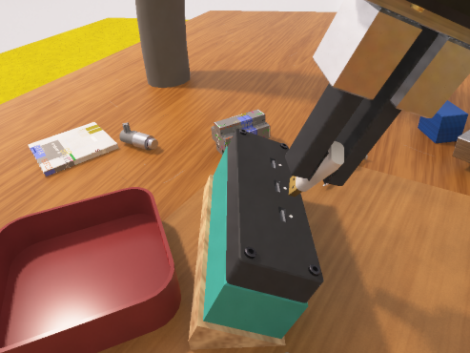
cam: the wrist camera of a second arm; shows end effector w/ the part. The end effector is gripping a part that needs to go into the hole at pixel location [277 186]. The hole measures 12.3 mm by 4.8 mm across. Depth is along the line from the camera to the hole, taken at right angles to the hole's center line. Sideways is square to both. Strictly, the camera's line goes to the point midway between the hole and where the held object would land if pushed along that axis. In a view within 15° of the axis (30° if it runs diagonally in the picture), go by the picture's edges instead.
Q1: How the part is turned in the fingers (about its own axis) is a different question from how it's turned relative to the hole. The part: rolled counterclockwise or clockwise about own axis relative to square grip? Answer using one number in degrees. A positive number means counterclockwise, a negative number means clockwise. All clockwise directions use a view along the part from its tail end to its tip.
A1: -8

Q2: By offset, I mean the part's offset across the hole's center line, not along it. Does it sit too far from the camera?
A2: No.

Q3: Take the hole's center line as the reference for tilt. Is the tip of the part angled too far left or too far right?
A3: Too far left

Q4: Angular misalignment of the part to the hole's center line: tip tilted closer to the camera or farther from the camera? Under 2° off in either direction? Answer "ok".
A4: farther

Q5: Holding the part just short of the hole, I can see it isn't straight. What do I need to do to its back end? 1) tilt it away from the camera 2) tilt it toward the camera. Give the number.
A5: 1
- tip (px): (292, 187)
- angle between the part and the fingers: 23°
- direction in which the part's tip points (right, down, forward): [-0.33, 0.45, 0.83]
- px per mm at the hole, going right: 1.5
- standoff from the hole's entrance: 9 mm
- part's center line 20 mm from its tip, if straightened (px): (307, 162)
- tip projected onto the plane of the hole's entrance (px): (286, 197)
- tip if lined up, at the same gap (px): (283, 176)
